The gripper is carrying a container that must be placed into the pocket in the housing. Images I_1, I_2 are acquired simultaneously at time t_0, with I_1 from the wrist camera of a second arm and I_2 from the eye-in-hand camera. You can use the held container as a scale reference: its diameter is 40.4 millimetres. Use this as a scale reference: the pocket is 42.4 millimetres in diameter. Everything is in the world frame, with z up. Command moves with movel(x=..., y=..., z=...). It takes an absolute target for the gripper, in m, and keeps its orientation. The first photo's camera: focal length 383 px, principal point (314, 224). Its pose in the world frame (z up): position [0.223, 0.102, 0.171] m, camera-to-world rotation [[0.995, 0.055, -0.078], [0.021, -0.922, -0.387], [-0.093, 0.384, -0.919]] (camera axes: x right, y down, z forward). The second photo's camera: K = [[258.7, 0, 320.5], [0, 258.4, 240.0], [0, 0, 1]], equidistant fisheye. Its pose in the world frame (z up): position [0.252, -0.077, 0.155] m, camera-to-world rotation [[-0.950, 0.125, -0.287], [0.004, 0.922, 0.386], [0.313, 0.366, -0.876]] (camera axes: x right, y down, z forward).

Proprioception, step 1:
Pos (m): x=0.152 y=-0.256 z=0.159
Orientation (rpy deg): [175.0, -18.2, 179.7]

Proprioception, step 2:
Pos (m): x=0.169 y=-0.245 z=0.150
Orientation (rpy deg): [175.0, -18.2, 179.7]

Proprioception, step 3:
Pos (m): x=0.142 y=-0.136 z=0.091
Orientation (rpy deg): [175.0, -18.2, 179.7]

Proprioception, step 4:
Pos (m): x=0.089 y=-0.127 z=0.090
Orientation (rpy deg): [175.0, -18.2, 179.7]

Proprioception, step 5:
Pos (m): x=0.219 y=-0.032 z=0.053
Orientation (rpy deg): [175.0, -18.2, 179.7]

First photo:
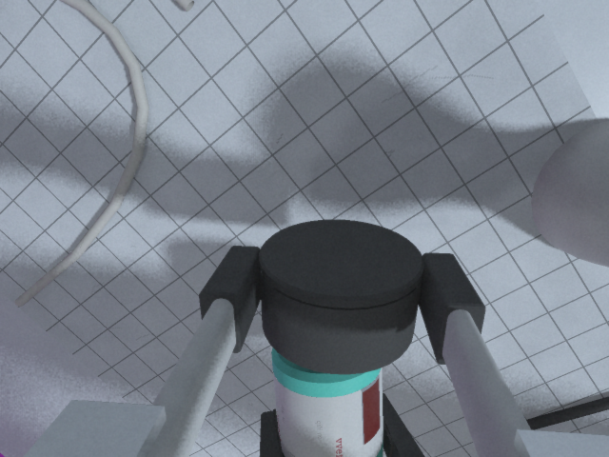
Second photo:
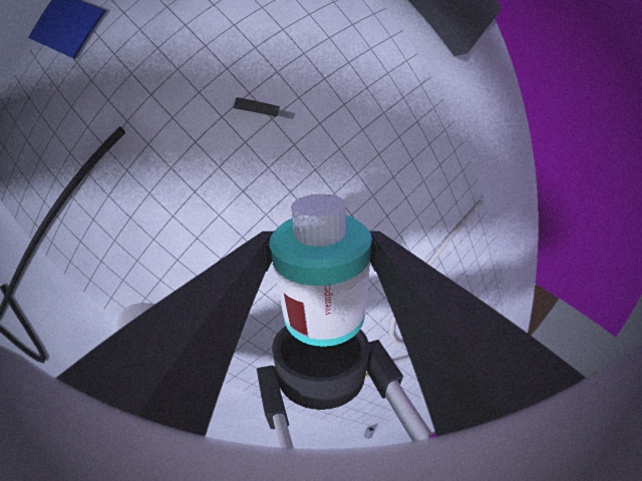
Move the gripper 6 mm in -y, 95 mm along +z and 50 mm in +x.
movel(x=0.269, y=-0.038, z=0.148)
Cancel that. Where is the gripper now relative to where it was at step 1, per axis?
x=0.067 y=0.224 z=-0.106
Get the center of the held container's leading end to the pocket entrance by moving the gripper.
movel(x=0.223, y=-0.017, z=0.058)
